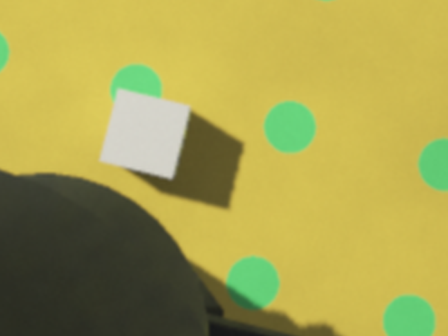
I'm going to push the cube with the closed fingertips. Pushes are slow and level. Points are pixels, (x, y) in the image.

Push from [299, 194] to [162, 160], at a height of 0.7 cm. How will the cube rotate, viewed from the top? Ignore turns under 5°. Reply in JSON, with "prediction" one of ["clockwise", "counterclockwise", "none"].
{"prediction": "clockwise"}
